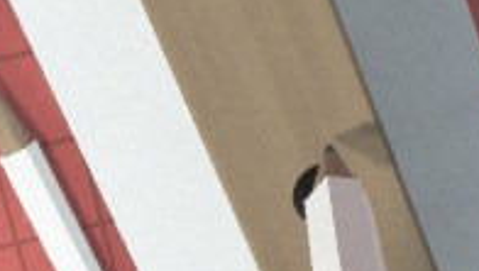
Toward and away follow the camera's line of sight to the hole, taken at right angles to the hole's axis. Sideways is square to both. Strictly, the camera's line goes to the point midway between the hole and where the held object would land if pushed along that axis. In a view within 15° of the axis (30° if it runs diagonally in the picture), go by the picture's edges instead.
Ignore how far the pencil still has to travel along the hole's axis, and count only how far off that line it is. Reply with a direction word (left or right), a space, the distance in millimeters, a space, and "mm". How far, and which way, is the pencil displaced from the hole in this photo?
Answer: right 3 mm
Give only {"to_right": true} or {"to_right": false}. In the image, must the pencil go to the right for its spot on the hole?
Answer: {"to_right": false}
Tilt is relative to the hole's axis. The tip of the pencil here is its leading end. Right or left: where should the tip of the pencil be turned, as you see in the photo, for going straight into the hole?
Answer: left
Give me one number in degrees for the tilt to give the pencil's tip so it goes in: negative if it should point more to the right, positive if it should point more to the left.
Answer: +5.9°
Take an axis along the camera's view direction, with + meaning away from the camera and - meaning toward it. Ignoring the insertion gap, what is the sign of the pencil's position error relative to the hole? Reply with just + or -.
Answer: -
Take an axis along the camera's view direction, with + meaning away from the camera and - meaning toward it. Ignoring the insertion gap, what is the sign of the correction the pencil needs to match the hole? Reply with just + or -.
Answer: +
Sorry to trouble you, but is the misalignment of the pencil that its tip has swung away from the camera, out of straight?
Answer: No
